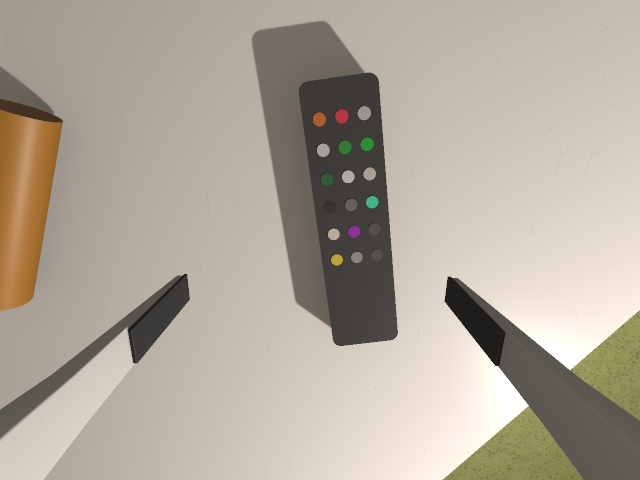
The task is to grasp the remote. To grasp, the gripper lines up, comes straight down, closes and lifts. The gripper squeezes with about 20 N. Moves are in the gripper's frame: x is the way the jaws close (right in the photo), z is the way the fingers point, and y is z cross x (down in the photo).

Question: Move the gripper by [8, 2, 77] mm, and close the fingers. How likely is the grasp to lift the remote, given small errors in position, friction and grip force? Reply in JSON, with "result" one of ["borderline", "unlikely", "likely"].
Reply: {"result": "likely"}
